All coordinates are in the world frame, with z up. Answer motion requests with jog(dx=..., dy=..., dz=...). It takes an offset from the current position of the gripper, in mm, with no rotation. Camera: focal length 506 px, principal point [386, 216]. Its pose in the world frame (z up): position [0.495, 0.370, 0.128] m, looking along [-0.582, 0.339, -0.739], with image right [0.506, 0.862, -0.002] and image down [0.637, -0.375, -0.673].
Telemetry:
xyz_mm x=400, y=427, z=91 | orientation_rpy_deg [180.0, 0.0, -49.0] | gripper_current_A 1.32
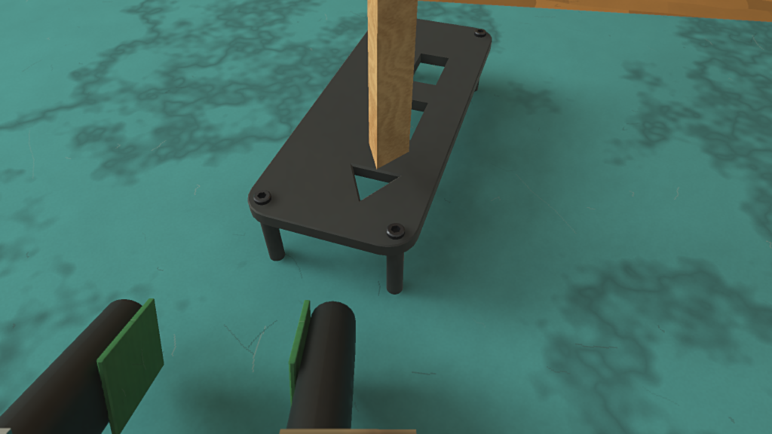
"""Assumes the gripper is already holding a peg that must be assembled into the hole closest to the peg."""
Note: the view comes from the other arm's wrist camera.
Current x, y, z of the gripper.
x=400, y=427, z=91
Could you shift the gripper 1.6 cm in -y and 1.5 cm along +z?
jog(dx=0, dy=-16, dz=15)
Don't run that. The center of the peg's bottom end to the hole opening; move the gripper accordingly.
jog(dx=-2, dy=-4, dz=-9)
